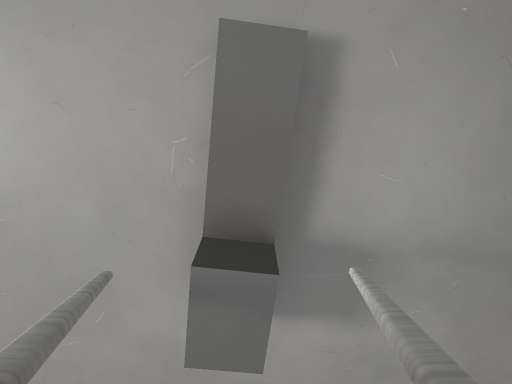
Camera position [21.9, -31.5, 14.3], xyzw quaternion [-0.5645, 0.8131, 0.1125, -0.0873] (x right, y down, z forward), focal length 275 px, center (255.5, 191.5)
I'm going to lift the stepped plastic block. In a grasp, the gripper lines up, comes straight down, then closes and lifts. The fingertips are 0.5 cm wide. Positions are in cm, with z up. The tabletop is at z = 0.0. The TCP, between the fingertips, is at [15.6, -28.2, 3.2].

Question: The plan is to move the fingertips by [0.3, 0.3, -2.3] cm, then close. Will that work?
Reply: Yes.

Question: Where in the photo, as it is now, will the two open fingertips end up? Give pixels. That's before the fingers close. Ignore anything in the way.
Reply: [126, 246] and [328, 244]

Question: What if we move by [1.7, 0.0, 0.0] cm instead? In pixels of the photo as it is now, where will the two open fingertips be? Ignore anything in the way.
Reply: [93, 243] and [339, 240]
